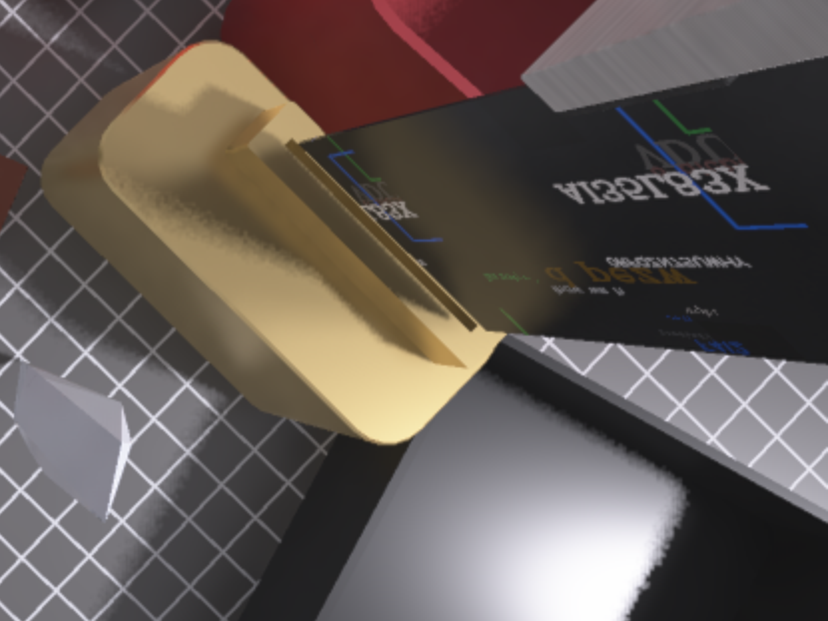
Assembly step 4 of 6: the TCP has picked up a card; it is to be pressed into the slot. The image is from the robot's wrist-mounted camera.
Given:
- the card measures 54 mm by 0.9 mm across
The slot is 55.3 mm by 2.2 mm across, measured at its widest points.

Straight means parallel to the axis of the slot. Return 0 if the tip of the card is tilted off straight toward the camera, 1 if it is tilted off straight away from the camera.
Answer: 1
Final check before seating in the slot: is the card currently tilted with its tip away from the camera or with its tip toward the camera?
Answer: It is tilted with its tip 2° away from the camera.
